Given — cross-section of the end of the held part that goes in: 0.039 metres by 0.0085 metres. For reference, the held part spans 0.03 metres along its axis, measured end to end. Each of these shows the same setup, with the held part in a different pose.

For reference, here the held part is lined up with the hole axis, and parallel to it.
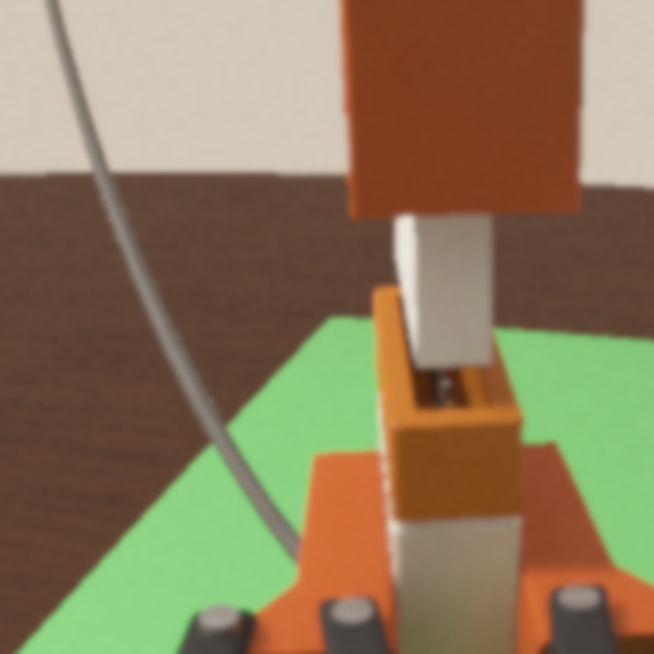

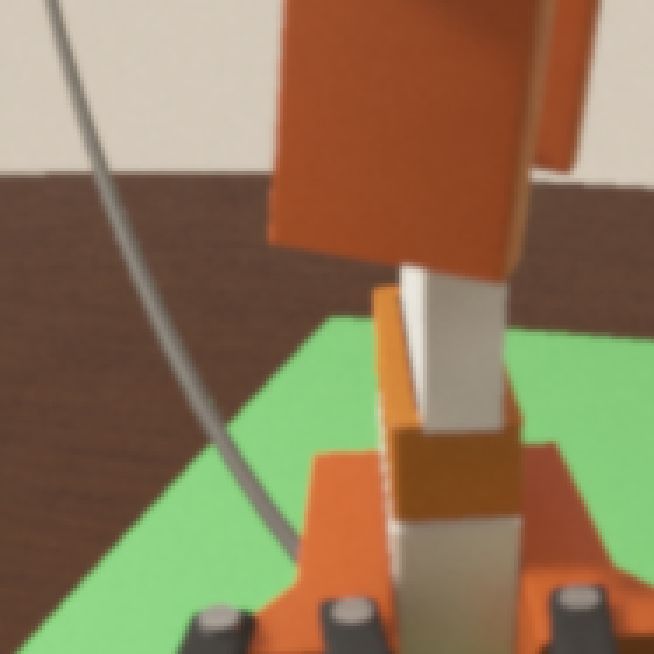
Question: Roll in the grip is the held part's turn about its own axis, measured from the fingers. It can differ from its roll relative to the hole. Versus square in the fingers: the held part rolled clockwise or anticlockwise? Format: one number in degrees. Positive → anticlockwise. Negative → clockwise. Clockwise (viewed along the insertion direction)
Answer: 18
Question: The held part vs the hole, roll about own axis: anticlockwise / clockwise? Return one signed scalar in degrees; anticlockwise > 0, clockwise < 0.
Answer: 0
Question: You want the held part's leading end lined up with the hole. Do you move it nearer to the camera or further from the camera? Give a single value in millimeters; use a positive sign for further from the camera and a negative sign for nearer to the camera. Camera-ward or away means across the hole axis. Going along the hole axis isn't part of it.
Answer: 8.9
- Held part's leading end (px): (446, 357)
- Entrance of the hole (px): (439, 344)
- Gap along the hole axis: 1.9 mm

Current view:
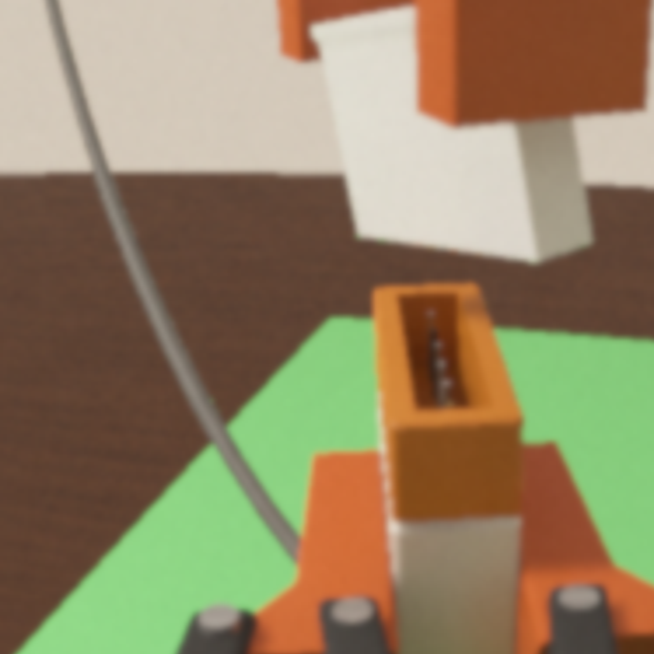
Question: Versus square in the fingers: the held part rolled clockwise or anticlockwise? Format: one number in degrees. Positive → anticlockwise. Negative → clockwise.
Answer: 12
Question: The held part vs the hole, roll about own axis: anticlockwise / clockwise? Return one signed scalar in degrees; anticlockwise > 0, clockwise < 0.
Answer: 31
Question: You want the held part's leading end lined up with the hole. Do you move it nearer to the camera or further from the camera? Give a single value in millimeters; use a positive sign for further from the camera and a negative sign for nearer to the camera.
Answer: -1.4
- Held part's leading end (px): (465, 239)
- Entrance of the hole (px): (439, 344)
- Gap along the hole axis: 13.8 mm

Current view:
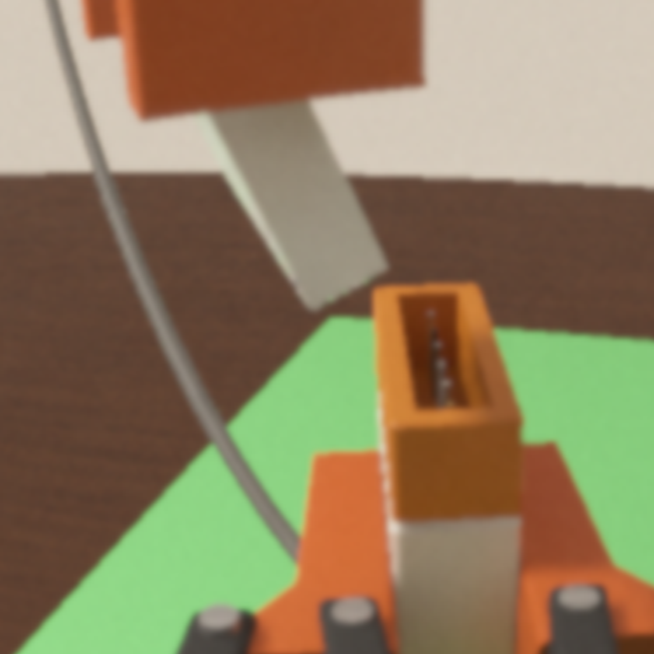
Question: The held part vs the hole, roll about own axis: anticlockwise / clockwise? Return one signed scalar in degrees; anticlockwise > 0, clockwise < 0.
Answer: 15
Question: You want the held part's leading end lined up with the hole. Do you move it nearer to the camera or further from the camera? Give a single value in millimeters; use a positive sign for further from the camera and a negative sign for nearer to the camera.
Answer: 17.3
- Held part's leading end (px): (295, 213)
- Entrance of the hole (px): (439, 344)
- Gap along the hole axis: 23.4 mm

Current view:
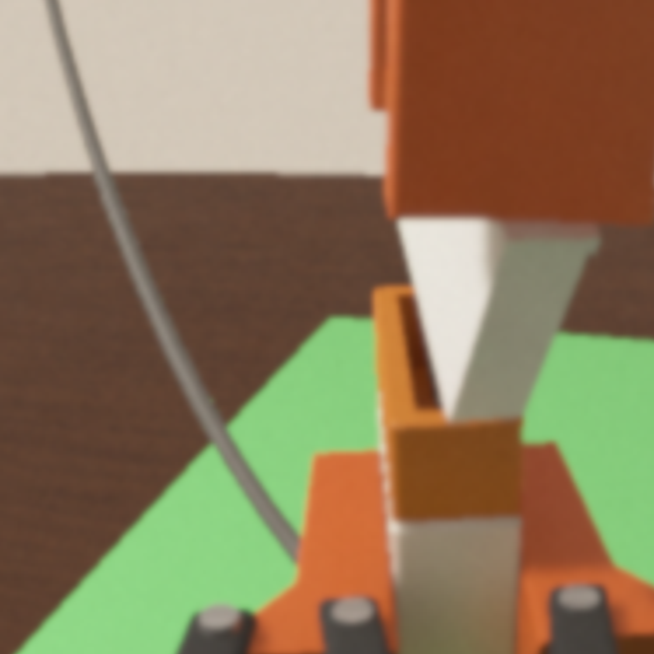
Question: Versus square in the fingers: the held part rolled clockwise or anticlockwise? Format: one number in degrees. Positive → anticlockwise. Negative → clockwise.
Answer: 11
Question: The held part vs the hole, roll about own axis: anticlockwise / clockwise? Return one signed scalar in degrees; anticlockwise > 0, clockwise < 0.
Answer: 9
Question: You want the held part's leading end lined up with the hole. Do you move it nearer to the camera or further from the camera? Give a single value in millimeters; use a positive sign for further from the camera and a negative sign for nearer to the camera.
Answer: 11.6
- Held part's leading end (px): (449, 282)
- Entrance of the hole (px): (439, 344)
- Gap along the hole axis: 12.6 mm

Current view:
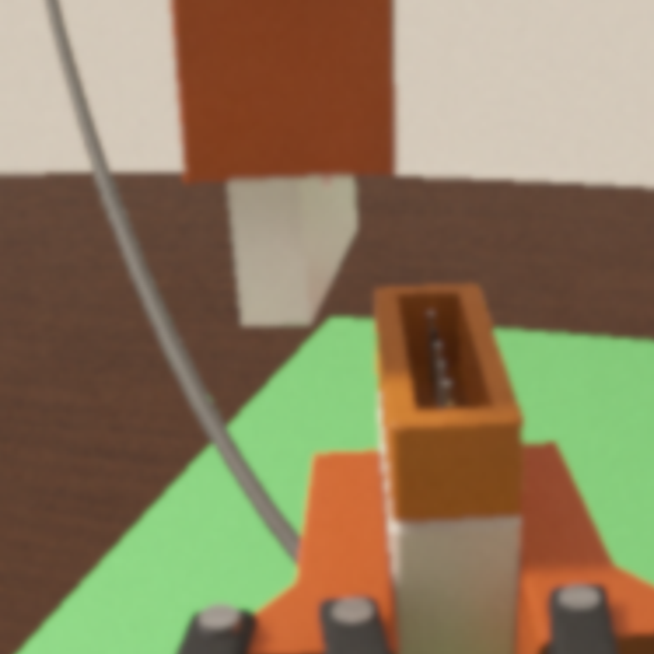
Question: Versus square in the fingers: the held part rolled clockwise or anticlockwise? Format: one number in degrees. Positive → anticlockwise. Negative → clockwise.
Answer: -10
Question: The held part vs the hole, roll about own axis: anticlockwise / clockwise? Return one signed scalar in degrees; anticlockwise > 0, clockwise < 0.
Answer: -10
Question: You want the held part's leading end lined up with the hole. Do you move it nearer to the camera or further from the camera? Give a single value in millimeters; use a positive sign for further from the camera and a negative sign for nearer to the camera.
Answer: -10.1
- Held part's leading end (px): (305, 273)
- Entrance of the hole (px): (439, 344)
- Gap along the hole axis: 7.0 mm

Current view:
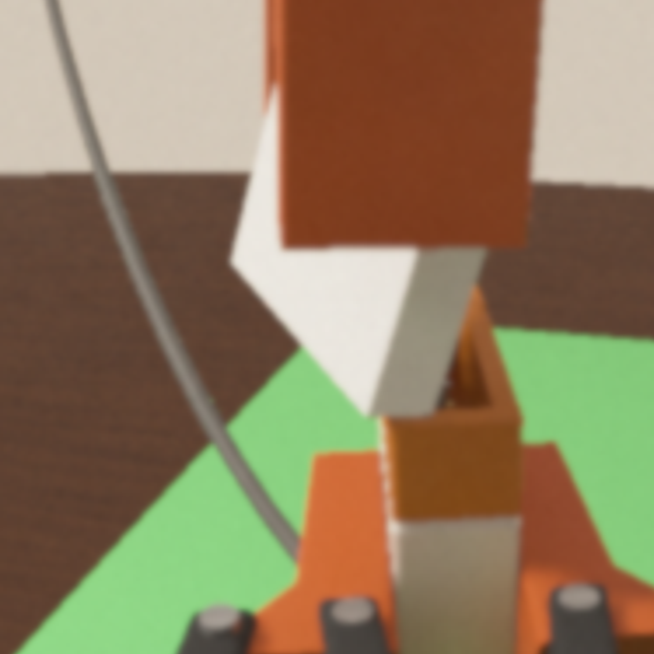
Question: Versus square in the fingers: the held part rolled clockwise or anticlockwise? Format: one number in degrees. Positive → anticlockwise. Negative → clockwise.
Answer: 23
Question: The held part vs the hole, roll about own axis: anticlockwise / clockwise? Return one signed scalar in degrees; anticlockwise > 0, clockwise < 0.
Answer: 26
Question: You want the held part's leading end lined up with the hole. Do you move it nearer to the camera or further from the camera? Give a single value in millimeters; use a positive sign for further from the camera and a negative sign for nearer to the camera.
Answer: 10.0
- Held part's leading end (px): (322, 333)
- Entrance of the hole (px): (439, 344)
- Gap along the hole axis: 6.0 mm

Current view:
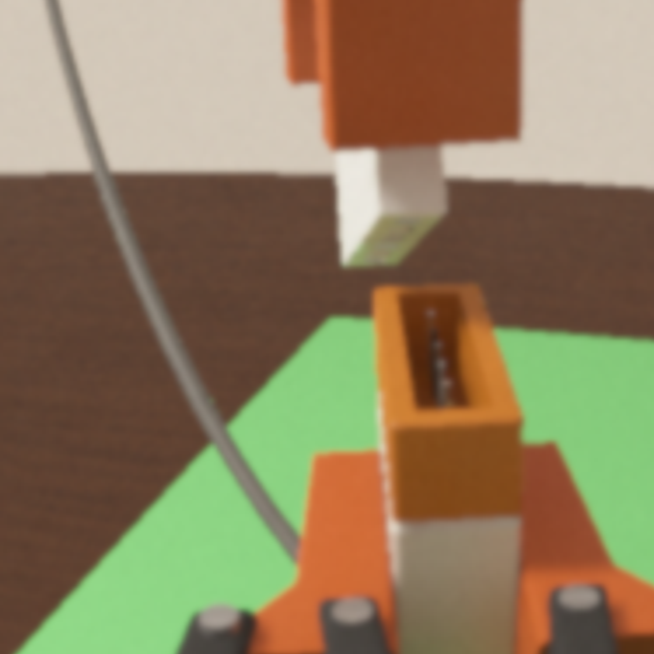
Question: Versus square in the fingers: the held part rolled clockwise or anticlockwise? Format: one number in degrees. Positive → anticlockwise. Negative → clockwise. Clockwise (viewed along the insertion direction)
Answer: -1
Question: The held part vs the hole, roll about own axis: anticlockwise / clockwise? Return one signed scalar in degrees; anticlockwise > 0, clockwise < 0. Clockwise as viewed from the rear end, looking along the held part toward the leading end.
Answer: 7
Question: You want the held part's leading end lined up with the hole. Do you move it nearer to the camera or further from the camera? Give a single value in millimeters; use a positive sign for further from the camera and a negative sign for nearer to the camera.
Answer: -15.2
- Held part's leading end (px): (389, 242)
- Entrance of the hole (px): (439, 344)
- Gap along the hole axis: 9.2 mm
